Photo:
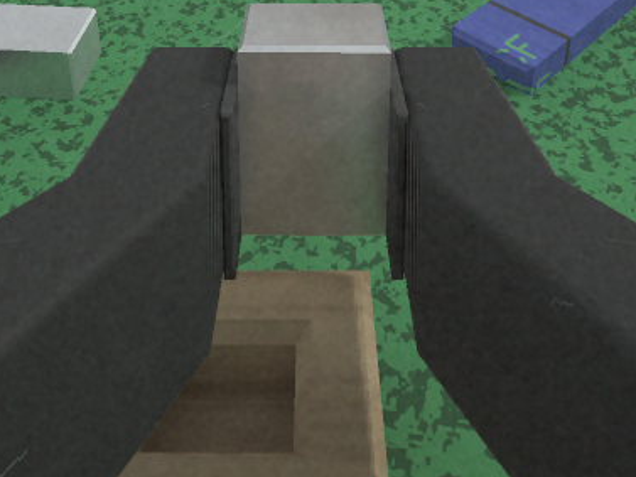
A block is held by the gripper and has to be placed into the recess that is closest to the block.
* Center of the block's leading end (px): [313, 204]
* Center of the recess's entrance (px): [215, 381]
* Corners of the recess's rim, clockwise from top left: [147, 331], [296, 331], [293, 438], [121, 438]
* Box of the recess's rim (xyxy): [121, 331, 296, 438]
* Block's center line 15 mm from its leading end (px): [313, 89]
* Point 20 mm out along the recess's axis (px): [209, 224]
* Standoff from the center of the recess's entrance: 14.3 mm
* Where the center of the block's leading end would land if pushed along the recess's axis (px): [313, 305]

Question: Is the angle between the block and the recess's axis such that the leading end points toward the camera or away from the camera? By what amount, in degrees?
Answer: Toward, 0.2°

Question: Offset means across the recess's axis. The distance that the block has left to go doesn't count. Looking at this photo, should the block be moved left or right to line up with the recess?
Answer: It should be moved left.

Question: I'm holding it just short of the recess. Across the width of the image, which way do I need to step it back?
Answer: To the left.

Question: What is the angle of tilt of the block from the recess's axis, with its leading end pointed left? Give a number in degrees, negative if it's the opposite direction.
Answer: 0.2

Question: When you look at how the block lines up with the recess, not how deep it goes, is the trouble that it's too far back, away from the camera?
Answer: Yes

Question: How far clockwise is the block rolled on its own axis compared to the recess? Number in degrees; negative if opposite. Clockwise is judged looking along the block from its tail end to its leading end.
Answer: 0.0

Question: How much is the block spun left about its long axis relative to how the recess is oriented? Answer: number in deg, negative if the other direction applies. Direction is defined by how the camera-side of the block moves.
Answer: 0.0
